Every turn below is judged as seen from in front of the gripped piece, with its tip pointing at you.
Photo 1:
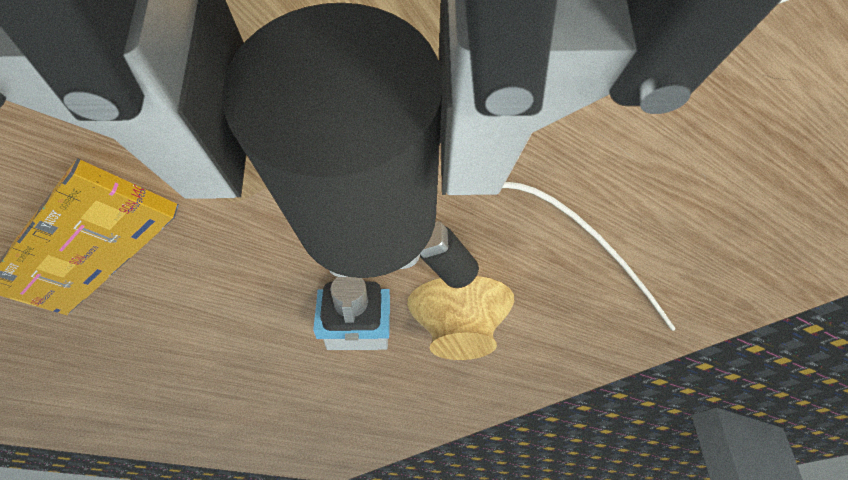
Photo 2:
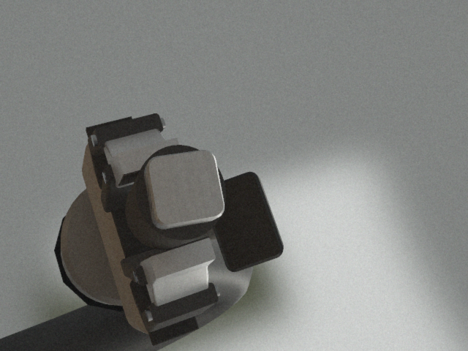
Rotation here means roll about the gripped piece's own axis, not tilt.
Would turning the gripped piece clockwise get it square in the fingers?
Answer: No
